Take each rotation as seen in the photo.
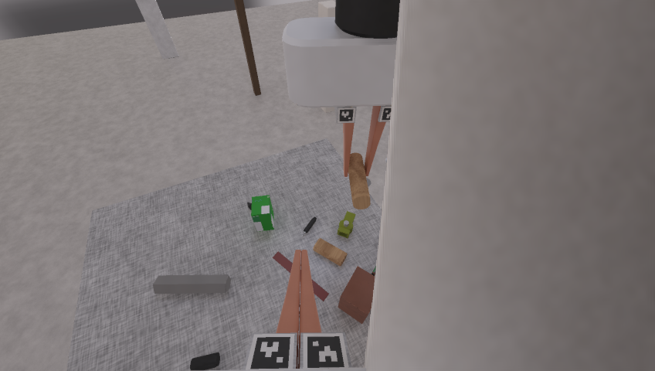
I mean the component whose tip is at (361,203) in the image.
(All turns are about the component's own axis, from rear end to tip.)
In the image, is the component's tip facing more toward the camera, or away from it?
Toward
